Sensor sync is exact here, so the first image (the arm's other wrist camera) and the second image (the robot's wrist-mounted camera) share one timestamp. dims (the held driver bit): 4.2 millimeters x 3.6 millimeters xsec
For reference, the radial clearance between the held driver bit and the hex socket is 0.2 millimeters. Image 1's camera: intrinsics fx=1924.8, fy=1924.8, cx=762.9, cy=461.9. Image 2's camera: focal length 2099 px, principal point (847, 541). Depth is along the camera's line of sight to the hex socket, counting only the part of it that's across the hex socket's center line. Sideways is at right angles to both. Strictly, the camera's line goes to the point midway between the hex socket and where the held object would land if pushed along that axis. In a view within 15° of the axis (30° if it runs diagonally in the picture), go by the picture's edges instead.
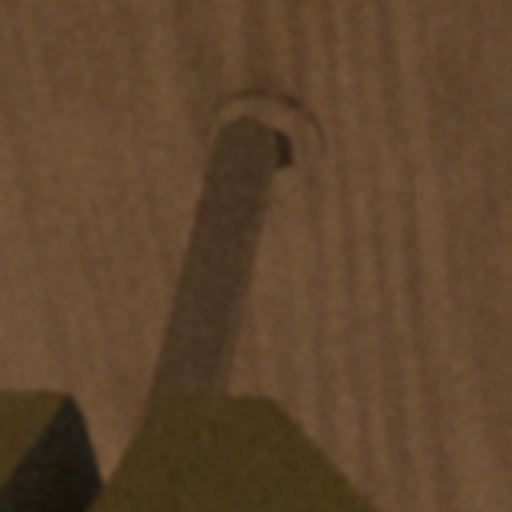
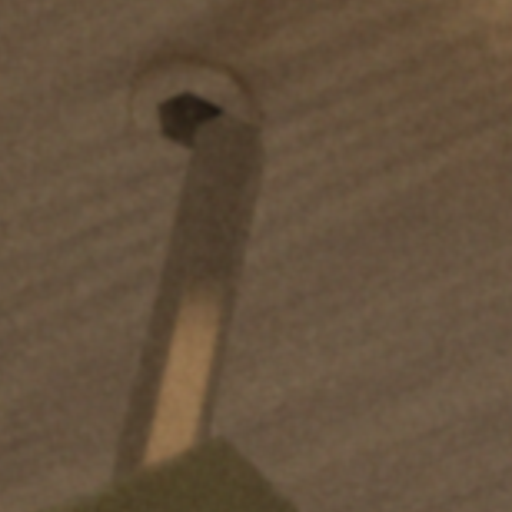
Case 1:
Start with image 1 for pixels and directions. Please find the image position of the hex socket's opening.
(262, 148)
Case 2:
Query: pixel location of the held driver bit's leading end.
(249, 138)
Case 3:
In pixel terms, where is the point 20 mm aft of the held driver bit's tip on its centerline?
(200, 340)
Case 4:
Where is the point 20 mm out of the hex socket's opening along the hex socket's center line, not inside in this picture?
(208, 350)
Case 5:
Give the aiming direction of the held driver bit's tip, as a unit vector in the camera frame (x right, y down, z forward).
[-0.05, -0.71, 0.71]
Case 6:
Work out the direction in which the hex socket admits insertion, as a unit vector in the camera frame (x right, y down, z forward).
[-0.01, -0.73, 0.68]
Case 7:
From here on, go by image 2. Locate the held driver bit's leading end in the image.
(232, 139)
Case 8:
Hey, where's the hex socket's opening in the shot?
(192, 122)
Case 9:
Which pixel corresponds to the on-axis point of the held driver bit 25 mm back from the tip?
(164, 439)
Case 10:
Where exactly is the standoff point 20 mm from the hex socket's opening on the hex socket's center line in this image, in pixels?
(117, 341)
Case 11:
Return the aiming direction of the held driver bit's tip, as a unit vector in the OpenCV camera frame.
[-0.06, -0.74, 0.67]
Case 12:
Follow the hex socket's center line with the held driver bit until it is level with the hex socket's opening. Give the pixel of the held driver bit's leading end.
(244, 101)
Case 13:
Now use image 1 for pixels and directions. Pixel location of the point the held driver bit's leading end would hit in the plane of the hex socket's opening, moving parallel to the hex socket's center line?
(258, 104)
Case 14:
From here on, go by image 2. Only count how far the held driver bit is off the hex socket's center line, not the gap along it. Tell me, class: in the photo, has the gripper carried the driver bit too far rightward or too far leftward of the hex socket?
It has carried it too far rightward.
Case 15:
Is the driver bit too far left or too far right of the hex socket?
right
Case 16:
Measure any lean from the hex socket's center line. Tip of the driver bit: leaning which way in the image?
Left
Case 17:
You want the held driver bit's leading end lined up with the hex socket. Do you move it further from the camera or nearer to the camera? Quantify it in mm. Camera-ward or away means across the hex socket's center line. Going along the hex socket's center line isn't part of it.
Further, 2.8 mm
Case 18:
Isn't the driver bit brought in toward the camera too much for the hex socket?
Yes
